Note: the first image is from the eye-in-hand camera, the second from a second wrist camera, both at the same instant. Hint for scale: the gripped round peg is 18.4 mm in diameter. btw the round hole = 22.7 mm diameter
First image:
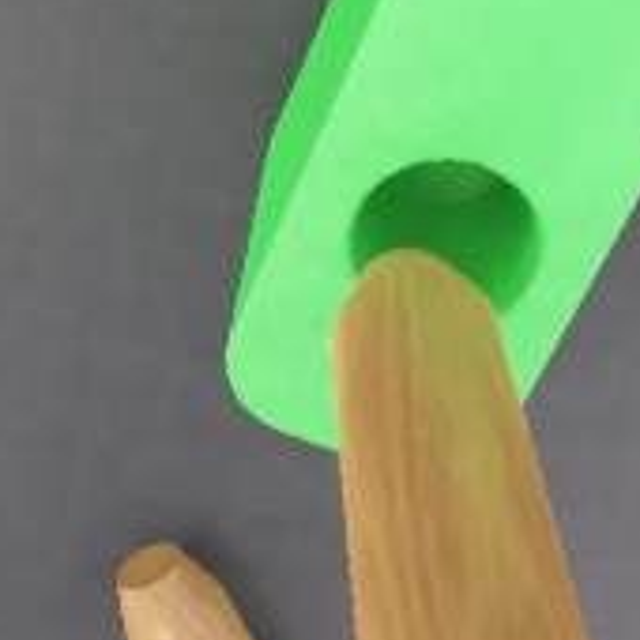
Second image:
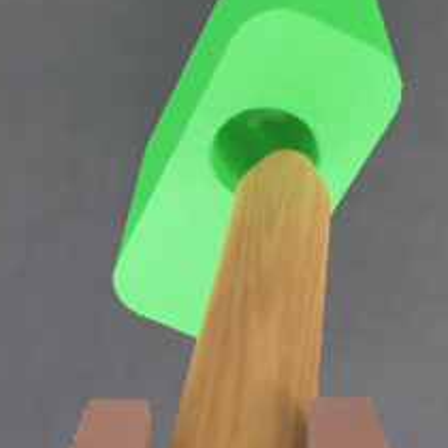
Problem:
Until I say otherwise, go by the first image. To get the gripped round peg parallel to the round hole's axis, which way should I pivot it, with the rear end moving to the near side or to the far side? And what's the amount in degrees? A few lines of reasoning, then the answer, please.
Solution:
If it were straight, the gripped round peg would be seen about 29° from end-on
It's seen about 29° from end-on
Its rear end leans 29 - 29 = 0°
Answer: 0 deg
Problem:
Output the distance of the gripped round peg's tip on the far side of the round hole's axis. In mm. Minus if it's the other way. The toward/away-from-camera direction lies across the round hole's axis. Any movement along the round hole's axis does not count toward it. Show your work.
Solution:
The first image: tip at [406, 294], round hole at [445, 249]
The second image: tip at [287, 175], round hole at [264, 158]
Let g be the gap along the axis, d the offset away from the first image's camera, and s the offset to the right in the first image
s ≈ -4.5 mm
In the first image it looks 4.9 mm out along the axis: 0.45 g + 0.89 d + 0.02 s = 4.9
In the second image it looks 3.4 mm out along the axis: 0.47 g - 0.88 d - 0.03 s = 3.4
Solving: g = 9.0 mm, d = 1.1 mm
Answer: 1.1
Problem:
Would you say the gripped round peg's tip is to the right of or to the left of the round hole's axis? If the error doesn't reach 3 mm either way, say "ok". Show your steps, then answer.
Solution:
Tip at [406, 294], round hole at [445, 249]
Gap along the axis ≈ 9.0 mm
Pushed straight in, it lands at [407, 258]
Its miss has a component of 38.4 px left
Scale that way ≈ 8.48 px/mm
Offset = 38.4 / 8.48 = 4.5 mm
Answer: Left
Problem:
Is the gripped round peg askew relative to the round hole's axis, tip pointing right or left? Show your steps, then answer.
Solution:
Tip at [406, 294]
50 mm back along its center line: [457, 568]
If it were straight, that would be at [402, 571]
The difference has a component of 55.3 px right
At about 11.55 px/mm, that's 55.3 / 11.55 = 4.8 mm
Its rear end leans asin(4.8 / 50) = 6° that way, so its tip points left
Answer: Left
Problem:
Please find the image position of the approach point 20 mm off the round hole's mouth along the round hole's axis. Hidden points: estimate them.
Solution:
[448, 334]
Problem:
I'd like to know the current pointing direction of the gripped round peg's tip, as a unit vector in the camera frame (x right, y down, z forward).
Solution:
[-0.13, -0.50, 0.86]
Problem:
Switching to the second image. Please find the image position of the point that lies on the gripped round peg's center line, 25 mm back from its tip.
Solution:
[275, 243]
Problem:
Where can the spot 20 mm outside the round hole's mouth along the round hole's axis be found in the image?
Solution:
[263, 207]
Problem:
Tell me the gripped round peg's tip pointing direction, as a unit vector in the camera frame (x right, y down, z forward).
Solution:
[0.15, -0.50, 0.85]
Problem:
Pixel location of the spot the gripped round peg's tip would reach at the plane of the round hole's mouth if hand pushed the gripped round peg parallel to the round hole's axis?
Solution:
[286, 154]
